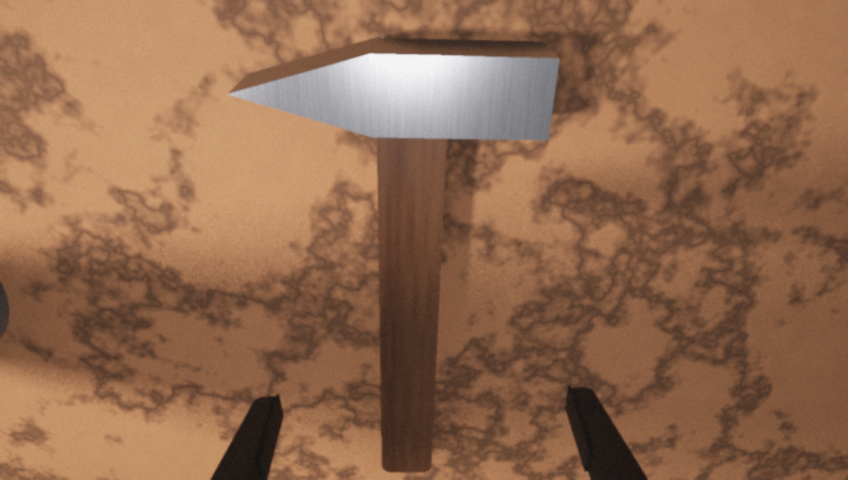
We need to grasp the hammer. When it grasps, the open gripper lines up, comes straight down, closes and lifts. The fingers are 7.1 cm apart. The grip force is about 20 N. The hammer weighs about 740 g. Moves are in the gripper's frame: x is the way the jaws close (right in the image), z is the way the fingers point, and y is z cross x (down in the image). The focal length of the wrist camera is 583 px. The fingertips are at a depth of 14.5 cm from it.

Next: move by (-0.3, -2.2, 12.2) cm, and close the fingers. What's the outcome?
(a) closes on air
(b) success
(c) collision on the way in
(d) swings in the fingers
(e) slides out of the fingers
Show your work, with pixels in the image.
Open fingertips: (325, 147) and (497, 142)
Their height above the table: 1.1 cm
Way in: clear.
The fingers overlap it by 1.2 cm from their tips.
Width at the pads: 2.7 cm
Once gripped, the pads press on it head-on.
Weight: about 740 g
Center of mass: (421, 115), 1.5 cm horizontally from the middle of where it's gripped
The pads can hold that.
Answer: b

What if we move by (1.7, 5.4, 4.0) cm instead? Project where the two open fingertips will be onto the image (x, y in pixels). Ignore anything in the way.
(373, 432) and (573, 426)

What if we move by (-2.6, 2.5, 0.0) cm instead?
(197, 475) and (459, 467)
